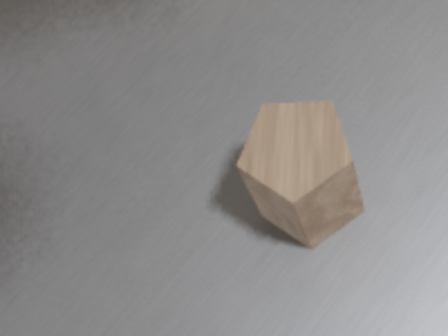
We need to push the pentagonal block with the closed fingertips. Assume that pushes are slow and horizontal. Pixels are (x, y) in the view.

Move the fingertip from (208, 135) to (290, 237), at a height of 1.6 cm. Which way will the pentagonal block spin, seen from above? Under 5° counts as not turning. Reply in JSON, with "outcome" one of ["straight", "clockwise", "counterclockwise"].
{"outcome": "counterclockwise"}

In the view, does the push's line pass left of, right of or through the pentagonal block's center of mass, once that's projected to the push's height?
Left of it
